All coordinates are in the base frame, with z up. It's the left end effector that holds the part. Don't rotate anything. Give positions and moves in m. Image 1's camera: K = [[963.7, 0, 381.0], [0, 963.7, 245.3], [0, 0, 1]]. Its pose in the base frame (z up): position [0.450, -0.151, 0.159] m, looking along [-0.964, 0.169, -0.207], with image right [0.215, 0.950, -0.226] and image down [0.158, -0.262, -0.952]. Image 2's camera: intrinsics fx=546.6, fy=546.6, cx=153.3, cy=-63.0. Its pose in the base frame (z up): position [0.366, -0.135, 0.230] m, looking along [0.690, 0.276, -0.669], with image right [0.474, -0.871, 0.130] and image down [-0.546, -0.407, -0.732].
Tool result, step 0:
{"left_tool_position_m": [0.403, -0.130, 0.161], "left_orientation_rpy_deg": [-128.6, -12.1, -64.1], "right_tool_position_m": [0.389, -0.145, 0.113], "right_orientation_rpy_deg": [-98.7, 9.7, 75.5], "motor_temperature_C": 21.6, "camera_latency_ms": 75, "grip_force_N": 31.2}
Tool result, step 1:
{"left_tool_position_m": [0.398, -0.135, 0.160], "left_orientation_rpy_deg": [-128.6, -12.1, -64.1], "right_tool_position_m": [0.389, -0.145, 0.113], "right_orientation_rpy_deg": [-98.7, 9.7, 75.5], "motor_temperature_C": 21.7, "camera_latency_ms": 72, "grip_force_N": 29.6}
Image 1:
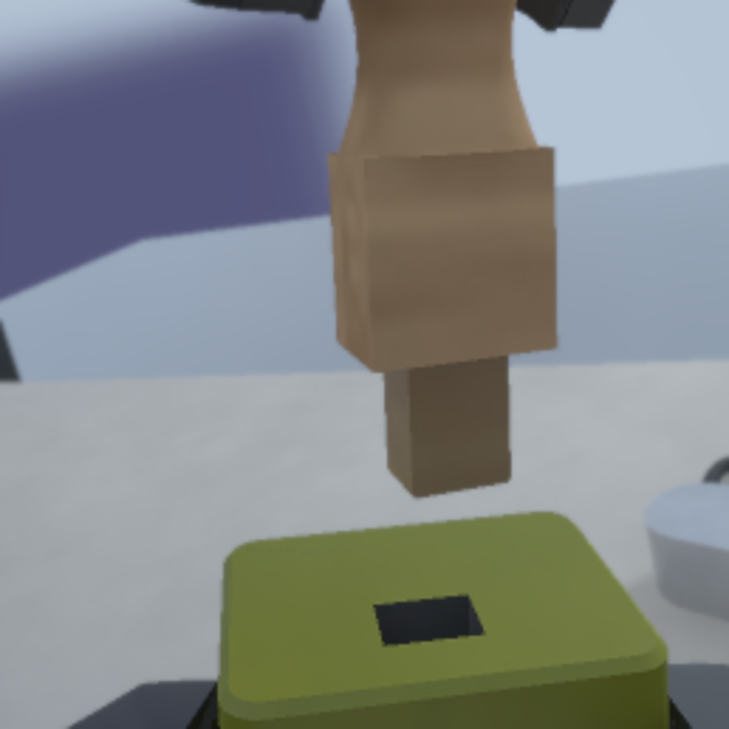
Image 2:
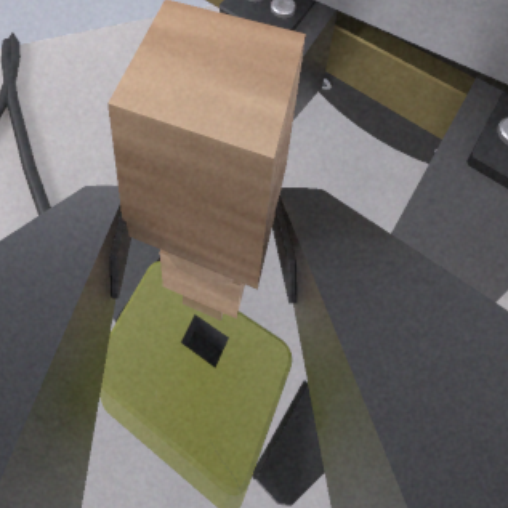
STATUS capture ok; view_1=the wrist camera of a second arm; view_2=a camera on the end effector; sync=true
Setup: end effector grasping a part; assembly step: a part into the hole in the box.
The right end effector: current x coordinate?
0.389
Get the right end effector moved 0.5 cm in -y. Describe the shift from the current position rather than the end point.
[0.000, -0.005, 0.000]
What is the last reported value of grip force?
29.6 N
